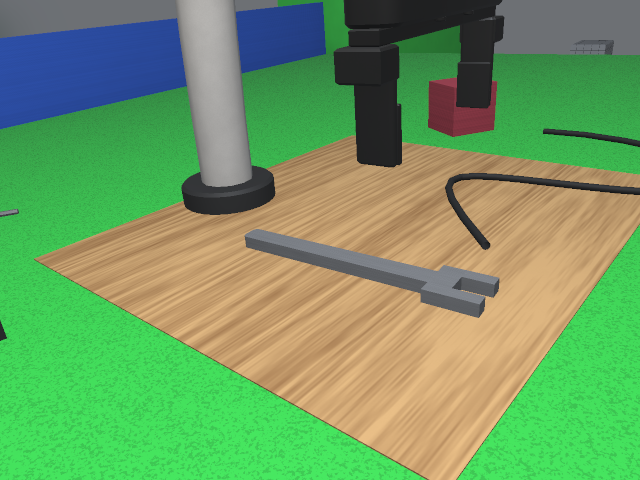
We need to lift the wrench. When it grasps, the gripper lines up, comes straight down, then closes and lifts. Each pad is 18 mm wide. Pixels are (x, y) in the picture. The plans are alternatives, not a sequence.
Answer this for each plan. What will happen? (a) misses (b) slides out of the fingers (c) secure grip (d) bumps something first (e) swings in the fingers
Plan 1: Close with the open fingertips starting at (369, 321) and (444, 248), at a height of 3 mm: c
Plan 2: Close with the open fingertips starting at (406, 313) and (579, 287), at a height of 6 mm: b
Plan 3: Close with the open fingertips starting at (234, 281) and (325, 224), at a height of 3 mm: c
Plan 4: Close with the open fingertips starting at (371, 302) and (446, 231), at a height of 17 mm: a
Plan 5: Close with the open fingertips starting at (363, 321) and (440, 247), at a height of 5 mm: c
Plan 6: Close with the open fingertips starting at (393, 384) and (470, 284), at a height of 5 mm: d
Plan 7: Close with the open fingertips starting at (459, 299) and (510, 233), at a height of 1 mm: d
